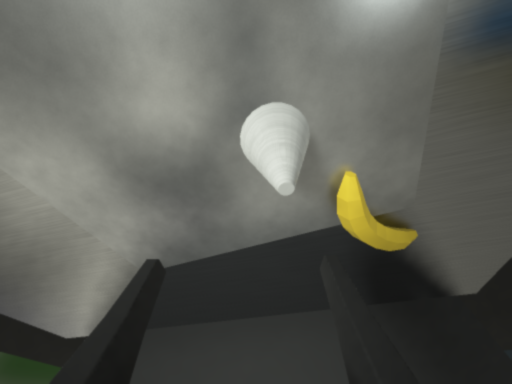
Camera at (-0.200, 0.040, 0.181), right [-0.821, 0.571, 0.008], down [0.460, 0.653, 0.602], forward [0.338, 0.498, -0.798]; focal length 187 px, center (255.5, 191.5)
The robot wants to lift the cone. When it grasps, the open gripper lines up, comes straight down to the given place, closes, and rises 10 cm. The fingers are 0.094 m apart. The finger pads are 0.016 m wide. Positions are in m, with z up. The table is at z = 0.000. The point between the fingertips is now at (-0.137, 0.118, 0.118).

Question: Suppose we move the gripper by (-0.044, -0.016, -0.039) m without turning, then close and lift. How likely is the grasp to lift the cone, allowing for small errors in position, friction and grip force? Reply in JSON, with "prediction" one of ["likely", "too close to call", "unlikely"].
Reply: {"prediction": "too close to call"}

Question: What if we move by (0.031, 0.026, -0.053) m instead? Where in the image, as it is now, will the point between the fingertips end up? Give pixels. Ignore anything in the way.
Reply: (235, 235)

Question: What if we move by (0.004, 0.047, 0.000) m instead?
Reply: (277, 295)
